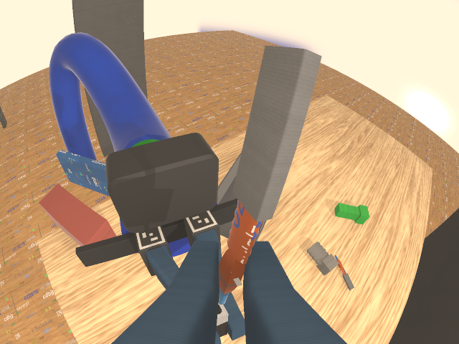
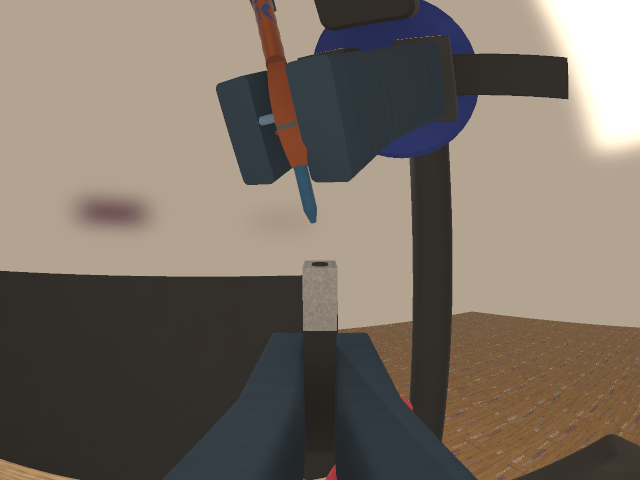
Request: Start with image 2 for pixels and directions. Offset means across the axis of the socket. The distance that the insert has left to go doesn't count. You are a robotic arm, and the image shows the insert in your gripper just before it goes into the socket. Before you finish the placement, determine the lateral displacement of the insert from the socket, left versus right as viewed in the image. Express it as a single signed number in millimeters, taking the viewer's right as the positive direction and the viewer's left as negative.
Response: -1.1 mm
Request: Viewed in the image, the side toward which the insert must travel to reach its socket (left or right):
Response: Right
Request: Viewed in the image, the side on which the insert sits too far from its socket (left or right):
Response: Left
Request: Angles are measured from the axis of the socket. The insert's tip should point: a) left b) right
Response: a
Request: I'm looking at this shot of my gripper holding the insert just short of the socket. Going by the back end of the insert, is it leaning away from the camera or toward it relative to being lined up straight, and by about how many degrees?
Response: Toward the camera, 4°
